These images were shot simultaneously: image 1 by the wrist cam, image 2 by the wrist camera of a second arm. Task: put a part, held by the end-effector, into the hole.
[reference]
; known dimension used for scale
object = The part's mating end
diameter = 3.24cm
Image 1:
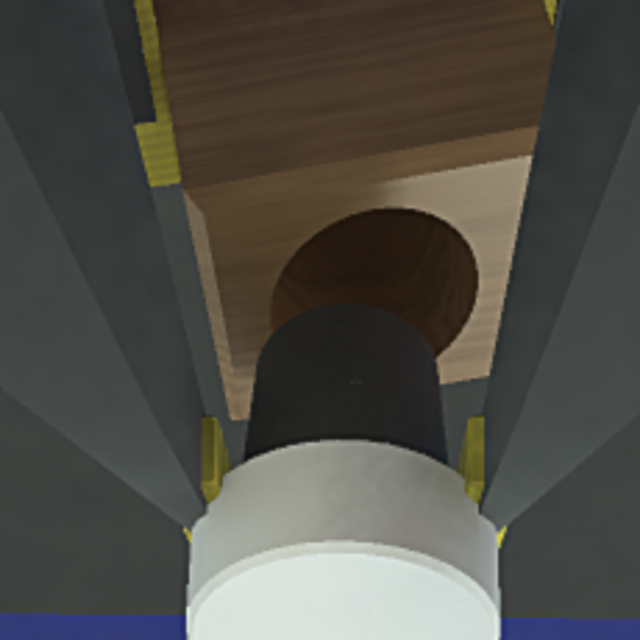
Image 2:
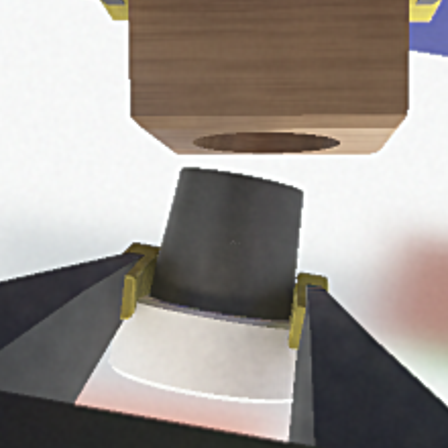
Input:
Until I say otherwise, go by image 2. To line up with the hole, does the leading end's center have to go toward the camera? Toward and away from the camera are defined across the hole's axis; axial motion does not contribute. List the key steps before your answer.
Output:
Image 2: leading end at x=242, y=181, hole at x=266, y=143
Image 1: leading end at x=346, y=382, hole at x=374, y=306
Let g be the gap along the axis, d the offset away from image 2's camera, and s the offset to the right in image 2
s ≈ -5.4 mm
In image 2 it looks 8.5 mm out along the axis: 0.99 g + 0.14 d = 8.5
In image 1 it looks 8.8 mm out along the axis: 0.72 g + 0.68 d + 0.16 s = 8.8
Solving: g = 7.7 mm, d = 6.0 mm
=> yes

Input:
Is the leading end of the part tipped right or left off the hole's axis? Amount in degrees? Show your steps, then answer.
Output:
Leading end at x=242, y=181
30 mm back along its center line: x=220, y=309
If it were straight, that would be at x=243, y=310
The difference has a component of 23.2 px left
At about 4.32 px/mm, that's 23.2 / 4.32 = 5.4 mm
Its tail end leans asin(5.4 / 30) = 10° that way, so its leading end points right
=> right, 10 deg
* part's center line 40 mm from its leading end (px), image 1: x=343, y=604
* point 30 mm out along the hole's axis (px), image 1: x=409, y=471
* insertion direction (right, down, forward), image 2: [0.00, -1.00, -0.05]
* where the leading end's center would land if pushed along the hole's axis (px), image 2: x=242, y=147
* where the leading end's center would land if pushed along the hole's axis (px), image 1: x=339, y=342

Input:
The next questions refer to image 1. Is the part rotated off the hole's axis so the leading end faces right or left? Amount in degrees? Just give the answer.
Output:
right, 10 deg

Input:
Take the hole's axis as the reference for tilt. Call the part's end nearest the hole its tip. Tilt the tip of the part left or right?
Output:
Left
